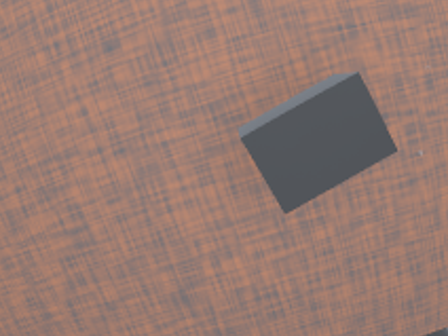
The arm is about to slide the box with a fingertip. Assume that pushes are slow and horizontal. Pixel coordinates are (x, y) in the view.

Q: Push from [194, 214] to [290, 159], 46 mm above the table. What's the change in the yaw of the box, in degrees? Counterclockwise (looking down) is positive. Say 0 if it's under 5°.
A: 0
